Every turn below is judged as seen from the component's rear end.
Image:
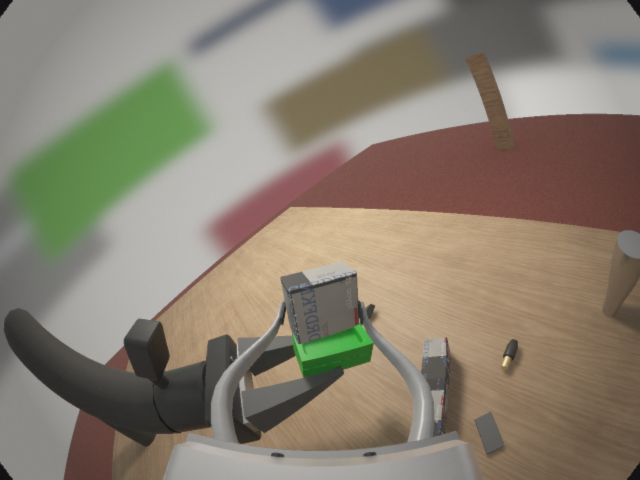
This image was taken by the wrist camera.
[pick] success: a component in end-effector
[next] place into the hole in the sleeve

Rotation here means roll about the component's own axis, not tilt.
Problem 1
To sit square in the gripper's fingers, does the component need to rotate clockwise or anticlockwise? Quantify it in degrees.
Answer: Clockwise, 21°
